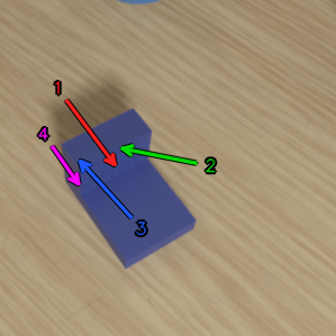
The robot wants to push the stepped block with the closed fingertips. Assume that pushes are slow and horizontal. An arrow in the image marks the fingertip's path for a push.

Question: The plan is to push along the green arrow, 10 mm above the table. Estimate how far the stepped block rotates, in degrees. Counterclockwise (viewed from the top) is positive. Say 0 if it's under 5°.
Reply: 35
